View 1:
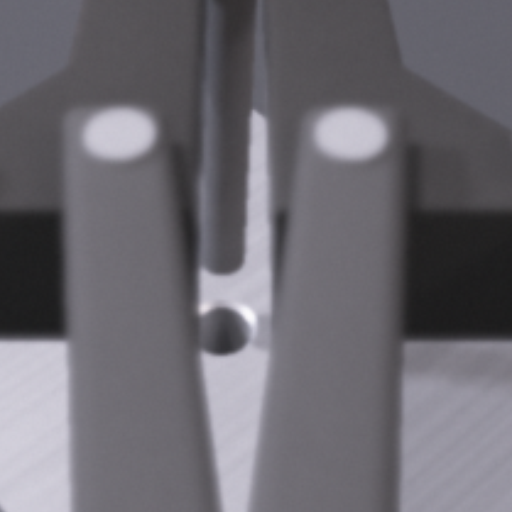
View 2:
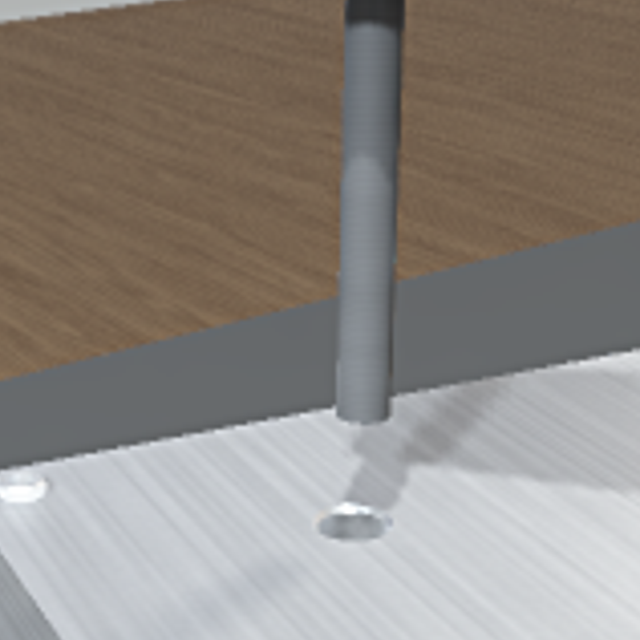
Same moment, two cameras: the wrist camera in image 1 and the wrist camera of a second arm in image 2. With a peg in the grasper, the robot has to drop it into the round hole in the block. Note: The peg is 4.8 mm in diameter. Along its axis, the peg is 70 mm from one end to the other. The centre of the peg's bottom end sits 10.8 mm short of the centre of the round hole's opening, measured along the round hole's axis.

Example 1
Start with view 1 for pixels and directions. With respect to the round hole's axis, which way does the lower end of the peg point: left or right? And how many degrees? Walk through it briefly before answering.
Lower end at (221, 257)
30 mm back along its center line: (230, 22)
If it were straight, that would be at (220, 21)
The difference has a component of 9.6 px right
At about 10.65 px/mm, that's 9.6 / 10.65 = 0.9 mm
Its tail end leans asin(0.9 / 30) = 2° that way, so its lower end points left
Answer: left, 2°

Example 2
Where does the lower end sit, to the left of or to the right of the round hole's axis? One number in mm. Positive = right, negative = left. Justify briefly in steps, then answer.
Lower end at (221, 257), round hole at (222, 327)
Gap along the axis ≈ 10.8 mm
Pushed straight in, it lands at (222, 333)
Its miss has a component of 0.2 px right
Scale that way ≈ 9.53 px/mm
Offset = 0.2 / 9.53 = 0.0 mm
Answer: 0.0

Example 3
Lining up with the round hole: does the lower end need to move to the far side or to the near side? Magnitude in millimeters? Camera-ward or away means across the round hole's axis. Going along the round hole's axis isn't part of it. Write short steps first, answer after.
View 1: lower end at (221, 257), round hole at (222, 327)
View 2: lower end at (363, 414), round hole at (352, 522)
Let g be the gap along the axis, d the offset away from view 1's camera, and s the offset to the right in view 1
s ≈ 0.0 mm
In view 1 it looks 6.6 mm out along the axis: 0.66 g + 0.75 d = 6.6
In view 2 it looks 0.8 mm across the axis (right is positive): -0.98 d + 0.21 s = 0.8
Solving: g = 10.9 mm, d = -0.8 mm
Answer: far side, 0.8 mm

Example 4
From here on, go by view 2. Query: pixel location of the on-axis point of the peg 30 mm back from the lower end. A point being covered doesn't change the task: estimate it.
(373, 74)

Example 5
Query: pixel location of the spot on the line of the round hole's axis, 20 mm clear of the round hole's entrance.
(356, 315)

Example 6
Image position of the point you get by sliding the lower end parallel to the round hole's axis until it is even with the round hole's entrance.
(361, 523)
